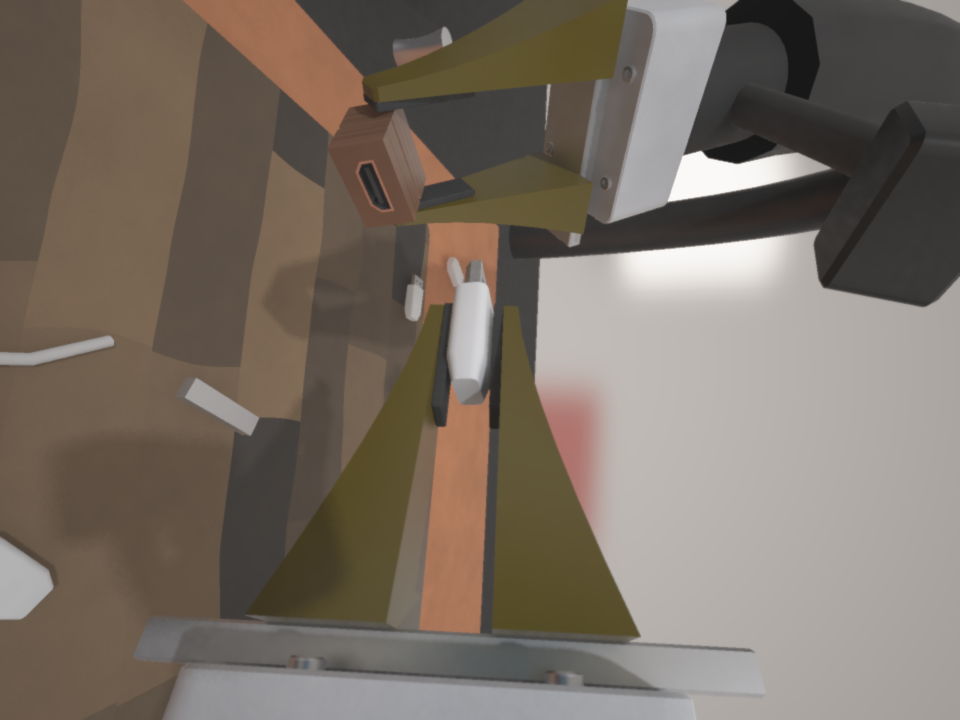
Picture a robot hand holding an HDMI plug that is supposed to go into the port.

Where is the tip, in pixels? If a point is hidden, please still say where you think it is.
(477, 279)
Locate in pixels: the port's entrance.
(373, 187)
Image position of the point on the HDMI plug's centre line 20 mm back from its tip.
(472, 335)
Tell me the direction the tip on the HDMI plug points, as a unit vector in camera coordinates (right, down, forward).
[0.05, -0.82, 0.58]
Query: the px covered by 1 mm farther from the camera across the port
3.1
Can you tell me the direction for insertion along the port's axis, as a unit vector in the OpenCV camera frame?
[0.08, -0.81, 0.58]
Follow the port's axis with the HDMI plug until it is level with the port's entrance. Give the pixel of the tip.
(483, 233)
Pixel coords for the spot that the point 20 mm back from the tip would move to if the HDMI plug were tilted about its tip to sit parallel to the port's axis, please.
(470, 335)
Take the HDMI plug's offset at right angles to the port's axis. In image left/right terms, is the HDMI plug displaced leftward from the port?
No
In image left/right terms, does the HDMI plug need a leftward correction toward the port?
Yes
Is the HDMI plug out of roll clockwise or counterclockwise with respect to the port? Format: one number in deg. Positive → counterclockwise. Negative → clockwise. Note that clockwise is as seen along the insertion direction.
-2.8
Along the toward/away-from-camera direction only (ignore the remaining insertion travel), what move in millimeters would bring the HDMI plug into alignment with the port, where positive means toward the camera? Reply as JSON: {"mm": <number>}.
{"mm": 4.3}
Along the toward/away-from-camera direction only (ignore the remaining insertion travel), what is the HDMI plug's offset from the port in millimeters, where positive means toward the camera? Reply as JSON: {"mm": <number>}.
{"mm": -4.3}
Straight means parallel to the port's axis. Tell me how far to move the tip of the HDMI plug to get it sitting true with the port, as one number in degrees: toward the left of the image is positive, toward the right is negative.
-1.7°
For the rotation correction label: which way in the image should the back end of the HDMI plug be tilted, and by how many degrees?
Left, 1.7°
